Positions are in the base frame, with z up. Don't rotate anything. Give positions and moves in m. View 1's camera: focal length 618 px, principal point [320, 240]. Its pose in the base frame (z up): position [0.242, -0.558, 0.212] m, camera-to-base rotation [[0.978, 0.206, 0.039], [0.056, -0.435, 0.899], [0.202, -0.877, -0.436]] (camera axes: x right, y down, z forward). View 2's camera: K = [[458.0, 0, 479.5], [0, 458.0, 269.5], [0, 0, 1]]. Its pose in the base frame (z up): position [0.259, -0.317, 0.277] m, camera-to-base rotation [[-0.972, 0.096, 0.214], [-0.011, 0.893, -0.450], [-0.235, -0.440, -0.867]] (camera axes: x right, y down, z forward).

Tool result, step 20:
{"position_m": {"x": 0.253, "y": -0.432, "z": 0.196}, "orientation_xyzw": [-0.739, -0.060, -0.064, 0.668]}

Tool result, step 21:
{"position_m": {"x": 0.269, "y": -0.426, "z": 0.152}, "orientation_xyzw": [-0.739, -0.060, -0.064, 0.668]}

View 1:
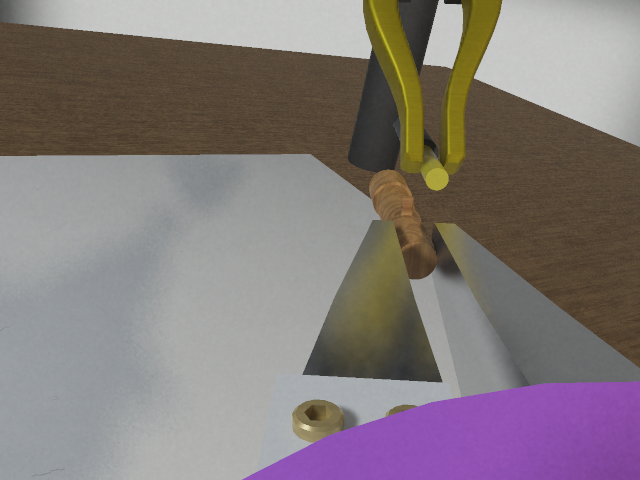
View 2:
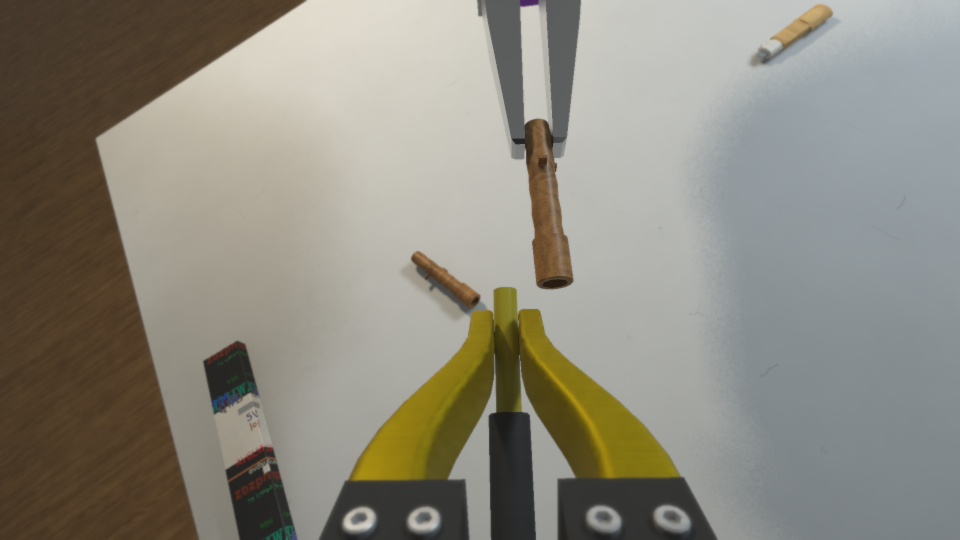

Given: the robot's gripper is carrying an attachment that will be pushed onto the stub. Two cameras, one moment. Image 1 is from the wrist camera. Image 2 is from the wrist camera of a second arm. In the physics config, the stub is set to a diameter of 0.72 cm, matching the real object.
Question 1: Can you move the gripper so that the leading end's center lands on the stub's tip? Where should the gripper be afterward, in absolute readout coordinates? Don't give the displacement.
{"x": 0.284, "y": -0.423, "z": 0.157}

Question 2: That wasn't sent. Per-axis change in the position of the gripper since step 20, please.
{"x": 0.016, "y": 0.006, "z": -0.044}
